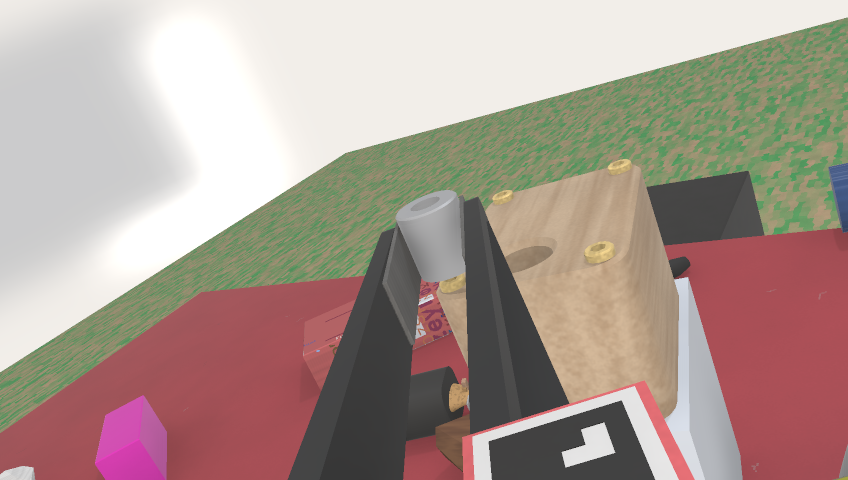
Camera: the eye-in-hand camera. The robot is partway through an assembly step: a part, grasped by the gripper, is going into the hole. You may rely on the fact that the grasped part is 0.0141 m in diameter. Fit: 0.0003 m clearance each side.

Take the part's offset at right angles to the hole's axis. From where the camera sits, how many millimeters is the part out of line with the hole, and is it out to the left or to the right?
15.7 mm, to the left
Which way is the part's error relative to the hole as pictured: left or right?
Left
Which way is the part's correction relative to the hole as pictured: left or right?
Right
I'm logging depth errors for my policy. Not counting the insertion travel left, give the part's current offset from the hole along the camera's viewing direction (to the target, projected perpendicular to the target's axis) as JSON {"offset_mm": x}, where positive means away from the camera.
{"offset_mm": -8.9}
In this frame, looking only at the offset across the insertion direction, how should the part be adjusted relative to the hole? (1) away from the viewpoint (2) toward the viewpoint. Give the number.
1
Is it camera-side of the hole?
Yes.
